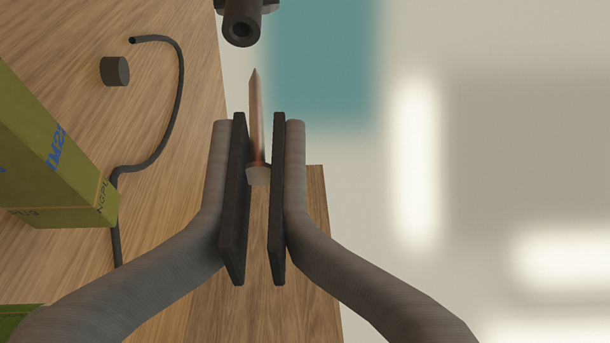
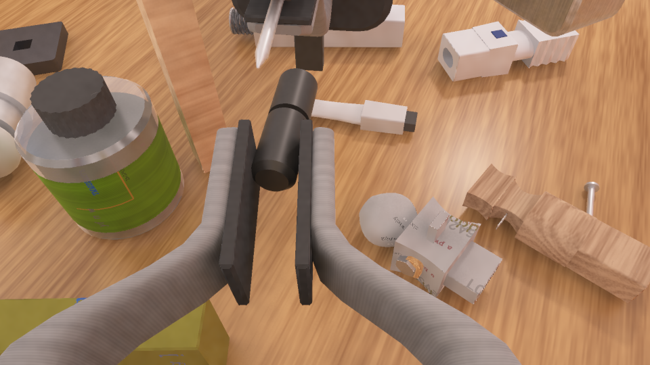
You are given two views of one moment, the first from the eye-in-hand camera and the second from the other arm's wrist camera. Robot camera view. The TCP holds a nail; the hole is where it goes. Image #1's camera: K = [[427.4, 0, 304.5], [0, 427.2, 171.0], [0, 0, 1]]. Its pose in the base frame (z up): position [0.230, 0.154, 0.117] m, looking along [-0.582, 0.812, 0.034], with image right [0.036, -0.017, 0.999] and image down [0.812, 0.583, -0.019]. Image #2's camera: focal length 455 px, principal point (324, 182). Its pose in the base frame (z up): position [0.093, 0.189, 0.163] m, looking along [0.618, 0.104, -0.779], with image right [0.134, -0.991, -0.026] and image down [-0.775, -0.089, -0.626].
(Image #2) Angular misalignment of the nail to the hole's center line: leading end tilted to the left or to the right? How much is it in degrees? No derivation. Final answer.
right, 2.8°
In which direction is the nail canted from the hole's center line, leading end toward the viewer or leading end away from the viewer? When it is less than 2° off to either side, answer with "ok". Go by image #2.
away
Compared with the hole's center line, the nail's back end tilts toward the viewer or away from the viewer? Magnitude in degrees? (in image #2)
toward, 3.2°
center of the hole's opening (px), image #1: (241, 31)
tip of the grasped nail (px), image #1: (255, 68)
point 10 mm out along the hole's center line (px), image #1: (237, 66)
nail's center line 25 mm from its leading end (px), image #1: (257, 169)
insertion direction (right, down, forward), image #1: [-0.02, -0.81, 0.58]
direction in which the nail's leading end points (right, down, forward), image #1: [-0.09, -0.83, 0.56]
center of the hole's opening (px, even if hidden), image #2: (298, 84)
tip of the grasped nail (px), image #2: (257, 68)
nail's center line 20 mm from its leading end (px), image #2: (275, 7)
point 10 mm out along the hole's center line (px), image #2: (306, 53)
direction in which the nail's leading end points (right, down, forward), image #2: [-0.11, 0.81, -0.58]
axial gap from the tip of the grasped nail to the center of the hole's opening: 1.3 mm
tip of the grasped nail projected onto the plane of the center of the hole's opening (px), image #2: (255, 72)
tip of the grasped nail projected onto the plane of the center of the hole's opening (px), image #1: (255, 64)
